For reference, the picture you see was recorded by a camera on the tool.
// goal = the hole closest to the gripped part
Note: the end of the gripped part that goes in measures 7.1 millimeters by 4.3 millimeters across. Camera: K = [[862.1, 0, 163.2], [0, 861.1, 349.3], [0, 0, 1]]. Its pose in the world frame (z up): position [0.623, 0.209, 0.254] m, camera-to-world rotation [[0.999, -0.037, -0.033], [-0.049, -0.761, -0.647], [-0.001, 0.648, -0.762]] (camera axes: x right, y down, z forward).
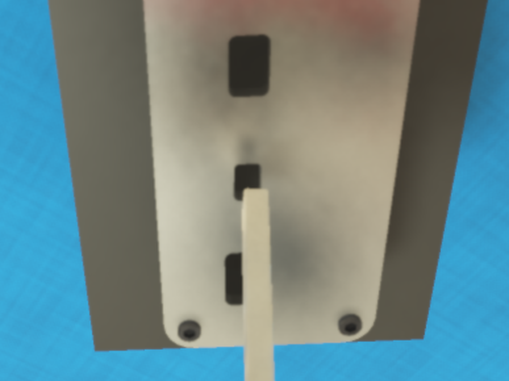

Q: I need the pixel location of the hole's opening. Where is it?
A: (247, 182)
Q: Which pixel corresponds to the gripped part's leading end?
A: (254, 200)
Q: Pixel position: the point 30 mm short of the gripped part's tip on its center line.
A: (258, 341)
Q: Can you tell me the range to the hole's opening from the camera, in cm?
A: 17.1 cm
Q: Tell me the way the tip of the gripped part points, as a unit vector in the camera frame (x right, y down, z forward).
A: [0.03, -0.87, 0.49]
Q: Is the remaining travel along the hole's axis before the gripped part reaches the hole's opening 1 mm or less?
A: no
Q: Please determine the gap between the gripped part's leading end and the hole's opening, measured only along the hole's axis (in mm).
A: 9.0 mm
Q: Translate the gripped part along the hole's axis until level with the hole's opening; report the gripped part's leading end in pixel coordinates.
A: (251, 176)
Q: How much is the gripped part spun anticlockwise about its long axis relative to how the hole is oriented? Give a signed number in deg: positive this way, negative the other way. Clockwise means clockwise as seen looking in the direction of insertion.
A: -3
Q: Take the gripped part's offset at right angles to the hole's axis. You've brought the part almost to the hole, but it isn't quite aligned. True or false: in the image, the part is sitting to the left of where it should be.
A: False
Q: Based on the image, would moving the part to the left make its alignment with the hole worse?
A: No
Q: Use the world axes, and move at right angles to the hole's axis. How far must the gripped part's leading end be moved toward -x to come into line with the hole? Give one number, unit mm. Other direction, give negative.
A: 0.7
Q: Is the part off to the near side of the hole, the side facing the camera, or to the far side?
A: near
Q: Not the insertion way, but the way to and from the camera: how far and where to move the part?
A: 1.1 mm farther from the camera
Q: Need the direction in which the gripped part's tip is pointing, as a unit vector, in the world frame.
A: [0.05, 0.35, -0.94]
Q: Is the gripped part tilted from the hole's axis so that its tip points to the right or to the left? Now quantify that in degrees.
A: right, 6°
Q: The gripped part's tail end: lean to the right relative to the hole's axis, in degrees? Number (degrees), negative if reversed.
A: -6
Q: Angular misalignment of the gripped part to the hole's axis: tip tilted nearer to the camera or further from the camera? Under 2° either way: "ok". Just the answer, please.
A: nearer
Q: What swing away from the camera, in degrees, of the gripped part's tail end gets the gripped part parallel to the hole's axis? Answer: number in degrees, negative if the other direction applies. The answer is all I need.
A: -20
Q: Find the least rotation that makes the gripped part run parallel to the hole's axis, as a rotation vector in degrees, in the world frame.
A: [-20, 3, 0]
